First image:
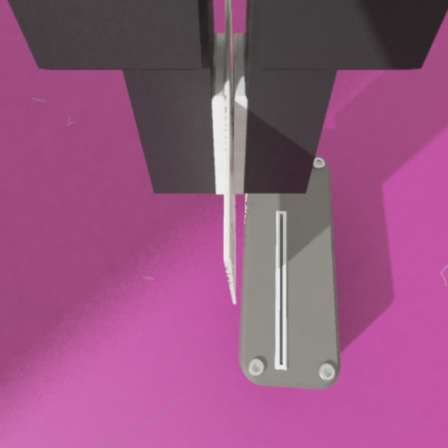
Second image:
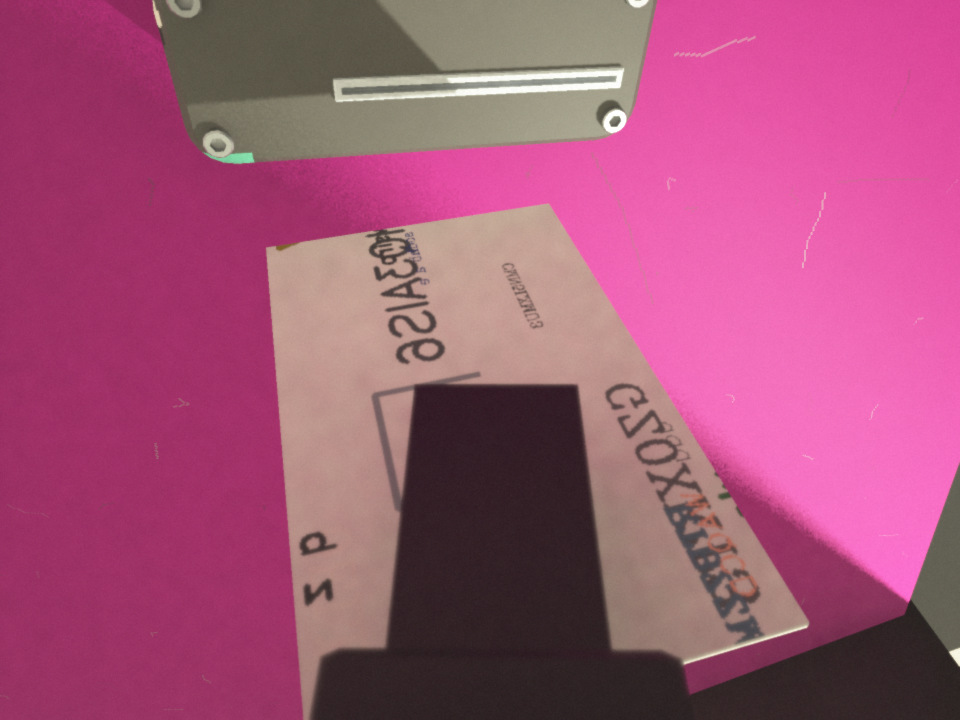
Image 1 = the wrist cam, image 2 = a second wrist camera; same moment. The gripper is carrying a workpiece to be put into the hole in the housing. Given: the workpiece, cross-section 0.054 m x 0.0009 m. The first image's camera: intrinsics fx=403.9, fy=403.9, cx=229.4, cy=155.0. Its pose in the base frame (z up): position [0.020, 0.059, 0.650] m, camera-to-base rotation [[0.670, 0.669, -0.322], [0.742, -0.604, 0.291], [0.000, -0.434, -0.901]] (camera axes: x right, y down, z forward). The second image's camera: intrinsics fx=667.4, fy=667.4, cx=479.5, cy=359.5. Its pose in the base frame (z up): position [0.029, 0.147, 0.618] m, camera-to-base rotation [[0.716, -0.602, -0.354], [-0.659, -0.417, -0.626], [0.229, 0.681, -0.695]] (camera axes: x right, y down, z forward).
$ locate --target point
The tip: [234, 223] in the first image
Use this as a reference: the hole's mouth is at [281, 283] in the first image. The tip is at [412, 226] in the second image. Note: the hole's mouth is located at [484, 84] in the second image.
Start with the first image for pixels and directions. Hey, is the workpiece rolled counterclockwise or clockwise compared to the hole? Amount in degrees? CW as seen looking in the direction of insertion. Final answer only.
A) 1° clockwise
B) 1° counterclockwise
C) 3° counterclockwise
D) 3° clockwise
C

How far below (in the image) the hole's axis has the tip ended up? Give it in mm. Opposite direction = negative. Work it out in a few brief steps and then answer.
Tip at [234, 223], hole at [281, 283]
Gap along the axis ≈ 17.5 mm
Pushed straight in, it lands at [233, 235]
Its miss has a component of 48.0 px up in the image
Scale that way ≈ 2.63 px/mm
Offset = 48.0 / 2.63 = 18.3 mm
Answer: -18.3

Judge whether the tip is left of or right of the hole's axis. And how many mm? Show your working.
Tip at [234, 223], hole at [281, 283]
Gap along the axis ≈ 17.5 mm
Pushed straight in, it lands at [233, 235]
Its miss has a component of 46.2 px left
Scale that way ≈ 2.59 px/mm
Offset = 46.2 / 2.59 = 17.8 mm
Answer: left, 17.8 mm

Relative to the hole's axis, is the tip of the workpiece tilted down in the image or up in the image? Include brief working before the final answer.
Tip at [234, 223]
50 mm back along its center line: [231, 171]
If it were straight, that would be at [236, 165]
The difference has a component of 6.3 px down in the image
At about 3.75 px/mm, that's 6.3 / 3.75 = 1.7 mm
Its tail end leans asin(1.7 / 50) = 2° that way, so its tip points up in the image
Answer: up

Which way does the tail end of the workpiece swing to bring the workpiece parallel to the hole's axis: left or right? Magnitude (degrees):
right, 1°

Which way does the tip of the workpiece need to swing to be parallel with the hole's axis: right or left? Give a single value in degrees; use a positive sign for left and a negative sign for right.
1

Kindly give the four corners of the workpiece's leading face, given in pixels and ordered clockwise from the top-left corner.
[232, 157], [235, 157], [236, 299], [233, 299]

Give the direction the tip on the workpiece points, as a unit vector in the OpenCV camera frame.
[0.02, 0.40, 0.91]

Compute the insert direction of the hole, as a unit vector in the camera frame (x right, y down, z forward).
[0.00, 0.43, 0.90]

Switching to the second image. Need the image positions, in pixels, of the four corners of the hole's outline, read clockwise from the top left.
[346, 87], [612, 75], [611, 82], [347, 94]

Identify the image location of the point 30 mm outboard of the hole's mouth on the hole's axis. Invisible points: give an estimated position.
[528, 158]

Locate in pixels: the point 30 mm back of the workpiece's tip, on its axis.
[449, 331]

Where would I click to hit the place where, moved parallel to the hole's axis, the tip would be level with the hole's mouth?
[399, 180]
